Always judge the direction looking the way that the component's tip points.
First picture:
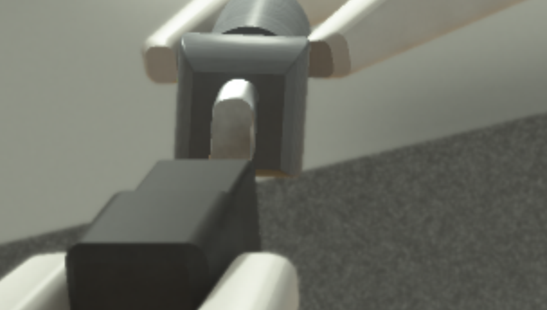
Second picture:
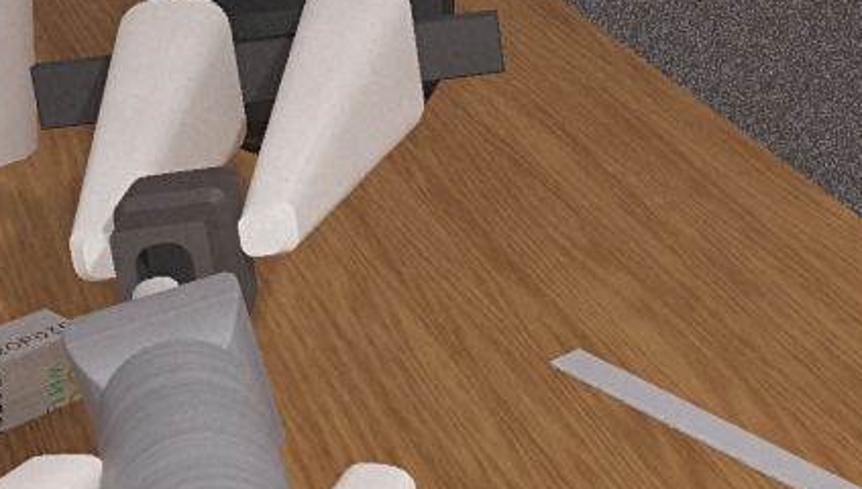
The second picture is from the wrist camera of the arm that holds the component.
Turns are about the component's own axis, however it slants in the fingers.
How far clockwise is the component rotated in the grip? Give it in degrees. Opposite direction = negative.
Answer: -11
